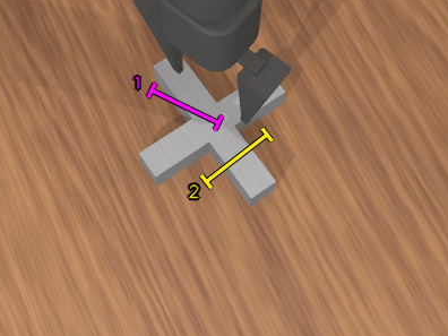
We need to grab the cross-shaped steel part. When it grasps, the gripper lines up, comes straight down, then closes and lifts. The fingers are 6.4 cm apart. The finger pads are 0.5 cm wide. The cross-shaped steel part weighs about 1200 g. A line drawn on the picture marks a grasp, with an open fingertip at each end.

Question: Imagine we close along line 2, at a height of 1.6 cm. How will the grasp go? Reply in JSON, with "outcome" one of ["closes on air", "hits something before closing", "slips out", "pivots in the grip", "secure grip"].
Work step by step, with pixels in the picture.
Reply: Open fingertips: (206, 181) and (267, 134)
Way in: clear.
The fingers overlap it by 1.0 cm from their tips.
Width at the pads: 2.4 cm
Once gripped, the pads press on it head-on.
Weight: about 1200 g
Center of mass: (213, 127), 3.4 cm horizontally from the middle of where it's gripped
That's more twist than the pads can resist.
Answer: {"outcome": "pivots in the grip"}
